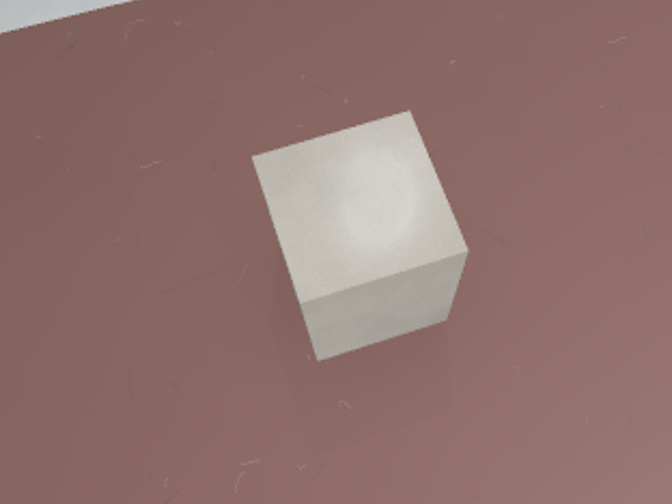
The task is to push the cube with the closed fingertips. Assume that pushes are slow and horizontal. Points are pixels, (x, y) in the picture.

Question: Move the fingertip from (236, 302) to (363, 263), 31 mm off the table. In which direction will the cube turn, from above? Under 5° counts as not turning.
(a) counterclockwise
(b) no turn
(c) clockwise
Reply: a
